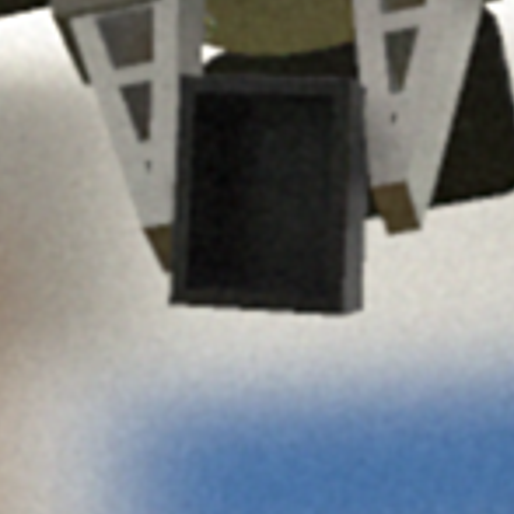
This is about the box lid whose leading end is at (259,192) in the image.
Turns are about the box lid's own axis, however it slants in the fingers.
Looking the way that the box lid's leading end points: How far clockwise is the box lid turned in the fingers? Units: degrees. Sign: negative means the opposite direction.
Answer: -13
